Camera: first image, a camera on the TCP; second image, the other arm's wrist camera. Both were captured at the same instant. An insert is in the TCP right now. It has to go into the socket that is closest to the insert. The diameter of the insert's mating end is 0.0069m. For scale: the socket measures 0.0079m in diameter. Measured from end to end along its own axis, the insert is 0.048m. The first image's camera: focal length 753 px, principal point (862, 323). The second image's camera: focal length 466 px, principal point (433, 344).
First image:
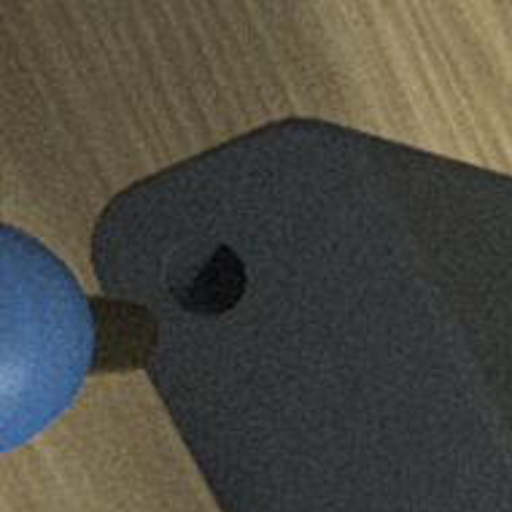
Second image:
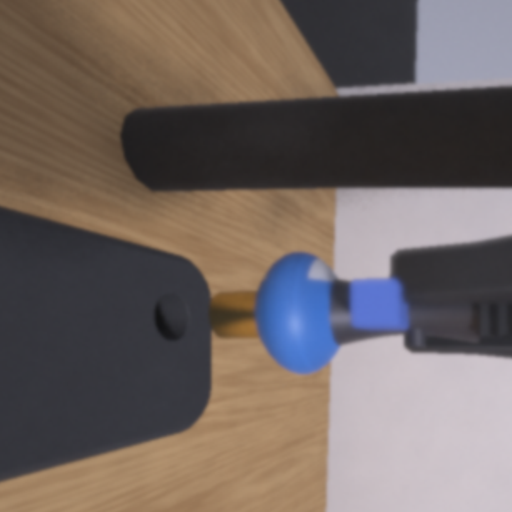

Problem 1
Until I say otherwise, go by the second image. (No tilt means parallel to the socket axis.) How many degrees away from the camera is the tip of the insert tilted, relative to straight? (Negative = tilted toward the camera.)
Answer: -6°
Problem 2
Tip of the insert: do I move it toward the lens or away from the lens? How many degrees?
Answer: Away from the lens, 6°
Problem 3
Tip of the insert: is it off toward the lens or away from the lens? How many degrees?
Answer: Toward the lens, 6°
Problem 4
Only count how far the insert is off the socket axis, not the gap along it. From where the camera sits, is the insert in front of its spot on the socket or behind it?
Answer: in front
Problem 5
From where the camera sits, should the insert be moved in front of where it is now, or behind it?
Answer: behind
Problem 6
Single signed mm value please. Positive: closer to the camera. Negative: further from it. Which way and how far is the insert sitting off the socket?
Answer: 5
